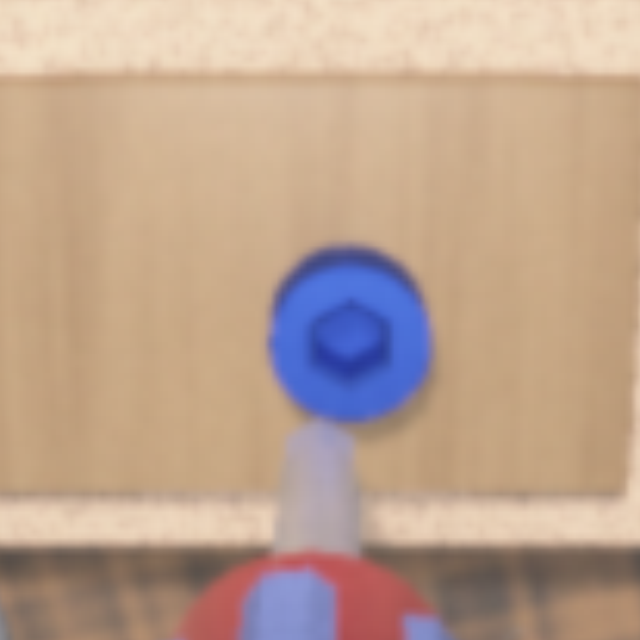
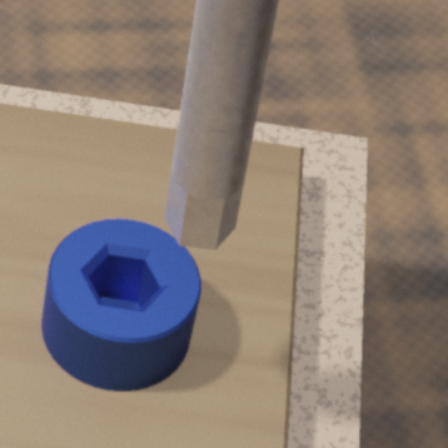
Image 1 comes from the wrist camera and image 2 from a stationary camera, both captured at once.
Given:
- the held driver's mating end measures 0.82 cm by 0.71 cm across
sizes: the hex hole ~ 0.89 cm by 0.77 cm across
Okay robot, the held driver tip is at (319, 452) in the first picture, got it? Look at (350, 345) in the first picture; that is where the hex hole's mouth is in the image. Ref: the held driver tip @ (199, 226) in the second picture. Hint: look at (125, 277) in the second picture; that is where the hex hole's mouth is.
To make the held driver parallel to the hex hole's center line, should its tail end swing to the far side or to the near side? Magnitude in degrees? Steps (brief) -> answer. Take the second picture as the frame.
Tip at (199, 226)
30 mm back along its center line: (229, 50)
If it were straight, that would be at (238, 47)
The difference has a component of 4.3 px to the near side
At about 6.89 px/mm, that's 4.3 / 6.89 = 0.6 mm
Its tail end leans asin(0.6 / 30) = 1° that way, so its tip points to the far side
Final answer: Far side, 1°

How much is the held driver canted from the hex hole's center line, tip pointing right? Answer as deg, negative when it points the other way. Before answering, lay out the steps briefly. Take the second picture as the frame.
Tip at (199, 226)
30 mm back along its center line: (229, 50)
If it were straight, that would be at (238, 47)
The difference has a component of 8.2 px left
At about 9.7 px/mm, that's 8.2 / 9.7 = 0.8 mm
Its tail end leans asin(0.8 / 30) = 2° that way, so its tip points right
Final answer: 2

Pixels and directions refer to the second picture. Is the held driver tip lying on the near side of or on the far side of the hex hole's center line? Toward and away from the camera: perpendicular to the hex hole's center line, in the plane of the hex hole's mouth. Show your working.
The second picture: tip at (199, 226), hex hole at (125, 277)
The first picture: tip at (319, 452), hex hole at (350, 345)
Let g be the gap along the axis, d the offset away from the second picture's camera, and s the offset to the right in the second picture
s ≈ 7.4 mm
In the second picture it looks 7.3 mm out along the axis: 0.61 g + 0.79 d - 0.02 s = 7.3
In the first picture it looks -4.3 mm across the axis (right is positive): 0.99 d - 0.15 s = -4.3
Solving: g = 16.4 mm, d = -3.2 mm
Final answer: Near side
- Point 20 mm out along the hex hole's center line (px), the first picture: (355, 399)
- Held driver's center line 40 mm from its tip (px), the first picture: (314, 596)
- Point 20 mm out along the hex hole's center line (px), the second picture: (143, 172)
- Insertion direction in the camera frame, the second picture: [-0.04, 0.67, 0.74]
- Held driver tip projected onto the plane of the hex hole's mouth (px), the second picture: (181, 310)
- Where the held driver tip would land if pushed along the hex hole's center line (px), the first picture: (318, 405)

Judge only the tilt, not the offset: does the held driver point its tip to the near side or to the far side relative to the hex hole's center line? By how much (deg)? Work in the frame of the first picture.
Far side, 2°

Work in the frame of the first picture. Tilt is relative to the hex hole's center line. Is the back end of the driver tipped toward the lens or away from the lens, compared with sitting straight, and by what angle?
Toward the lens, 2°
